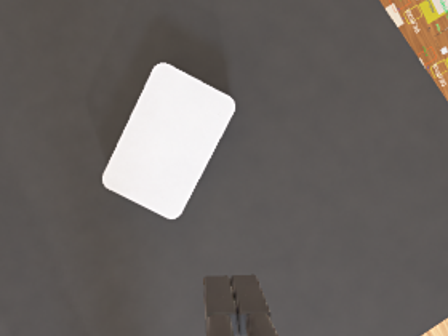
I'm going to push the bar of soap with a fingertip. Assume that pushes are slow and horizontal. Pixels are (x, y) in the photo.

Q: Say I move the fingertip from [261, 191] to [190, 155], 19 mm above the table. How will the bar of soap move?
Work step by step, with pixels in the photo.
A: In the photo, it goes mostly left.
The center of mass is at [168, 142].
The push's line passes through the center of mass.
Pushing left, through the center of mass, slides it with almost no turn.
Answer: It slides along with almost no turn.
